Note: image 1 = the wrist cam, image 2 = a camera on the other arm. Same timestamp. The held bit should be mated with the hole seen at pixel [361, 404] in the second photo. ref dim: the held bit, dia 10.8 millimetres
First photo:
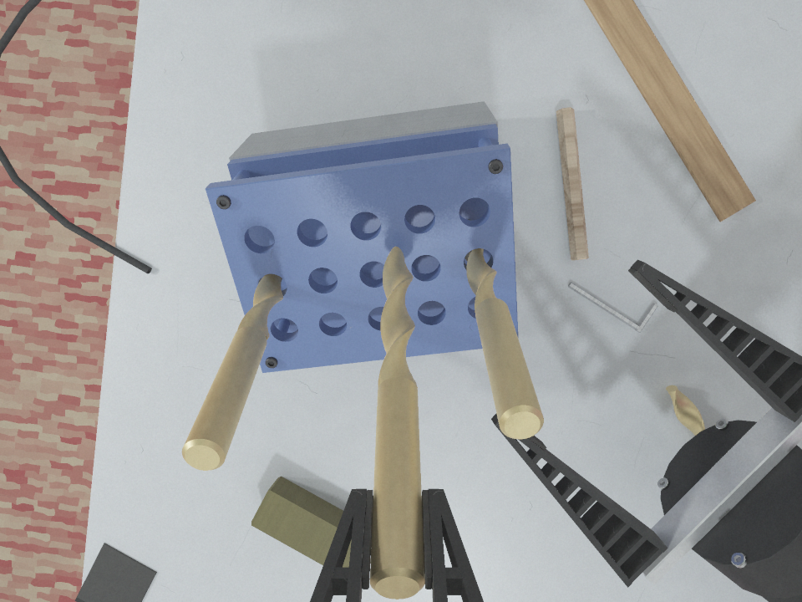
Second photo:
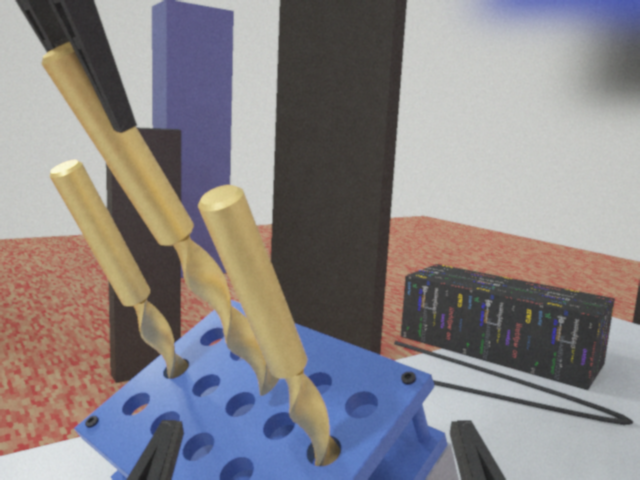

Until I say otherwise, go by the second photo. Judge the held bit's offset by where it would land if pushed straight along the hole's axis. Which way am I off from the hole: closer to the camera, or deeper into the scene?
Deeper into the scene.

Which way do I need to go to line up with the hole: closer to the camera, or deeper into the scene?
Closer to the camera.

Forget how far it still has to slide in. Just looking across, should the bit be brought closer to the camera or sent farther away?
closer

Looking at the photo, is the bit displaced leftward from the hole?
Yes

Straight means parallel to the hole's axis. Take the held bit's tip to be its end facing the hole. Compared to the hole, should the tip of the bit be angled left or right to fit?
Left.

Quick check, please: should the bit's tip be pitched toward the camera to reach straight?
Yes
